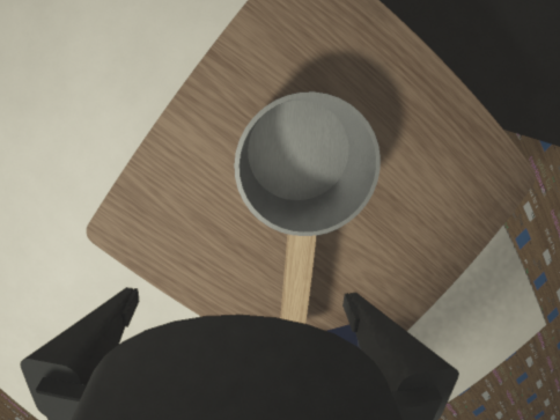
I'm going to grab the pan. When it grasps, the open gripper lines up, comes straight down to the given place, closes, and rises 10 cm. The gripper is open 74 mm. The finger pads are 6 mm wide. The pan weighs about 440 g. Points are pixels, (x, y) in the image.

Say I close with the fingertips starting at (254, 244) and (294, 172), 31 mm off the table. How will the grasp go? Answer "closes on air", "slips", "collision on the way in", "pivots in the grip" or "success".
success
